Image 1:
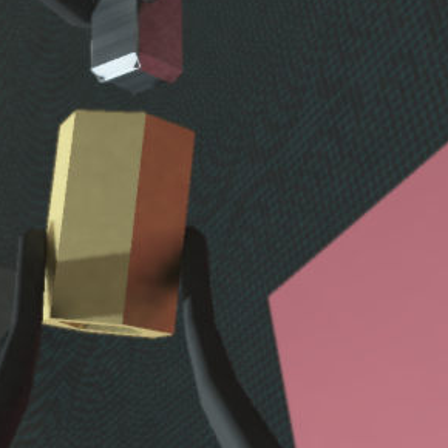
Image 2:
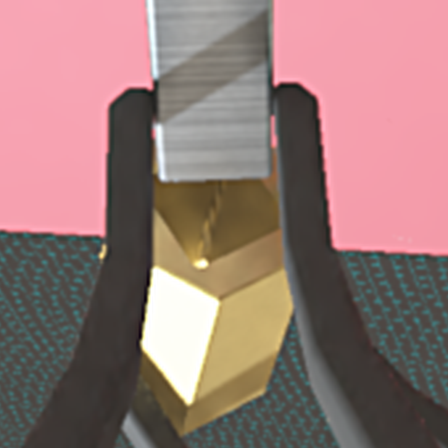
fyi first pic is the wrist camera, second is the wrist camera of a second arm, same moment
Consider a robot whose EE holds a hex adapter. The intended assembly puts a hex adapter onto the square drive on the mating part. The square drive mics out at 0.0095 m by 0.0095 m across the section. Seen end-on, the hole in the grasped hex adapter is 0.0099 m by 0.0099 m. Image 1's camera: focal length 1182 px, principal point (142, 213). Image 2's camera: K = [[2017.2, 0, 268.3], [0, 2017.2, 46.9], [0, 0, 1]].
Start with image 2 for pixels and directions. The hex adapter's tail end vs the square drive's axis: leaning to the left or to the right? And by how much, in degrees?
Left, 8°
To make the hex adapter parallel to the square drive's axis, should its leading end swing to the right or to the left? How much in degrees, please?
Left, 8°
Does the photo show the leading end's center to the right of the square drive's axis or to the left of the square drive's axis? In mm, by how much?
Left, 0.1 mm
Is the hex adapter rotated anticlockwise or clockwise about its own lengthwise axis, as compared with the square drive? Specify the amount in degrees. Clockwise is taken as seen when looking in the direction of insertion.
Clockwise, 30°
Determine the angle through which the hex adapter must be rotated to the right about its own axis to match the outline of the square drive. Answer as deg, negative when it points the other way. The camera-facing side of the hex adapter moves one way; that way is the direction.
-30
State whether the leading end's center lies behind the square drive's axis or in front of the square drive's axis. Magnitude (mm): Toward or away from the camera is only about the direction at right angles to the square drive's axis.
In front, 1.7 mm
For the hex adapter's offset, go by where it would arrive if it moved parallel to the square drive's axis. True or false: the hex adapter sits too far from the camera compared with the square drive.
False
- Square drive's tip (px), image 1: (136, 81)
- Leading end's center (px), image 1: (126, 127)
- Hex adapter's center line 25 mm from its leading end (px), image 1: (106, 308)
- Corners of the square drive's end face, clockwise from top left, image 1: (96, 80), (137, 65), (176, 82), (135, 96)
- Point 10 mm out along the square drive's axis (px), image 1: (135, 149)
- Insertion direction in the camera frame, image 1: [0.01, -0.96, 0.28]
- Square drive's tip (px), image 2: (214, 141)
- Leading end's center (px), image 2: (214, 202)
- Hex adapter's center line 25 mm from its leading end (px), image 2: (181, 333)
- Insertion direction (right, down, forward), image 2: [0.00, -0.58, -0.82]
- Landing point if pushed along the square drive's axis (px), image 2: (213, 158)
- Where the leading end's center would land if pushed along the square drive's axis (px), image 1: (127, 78)
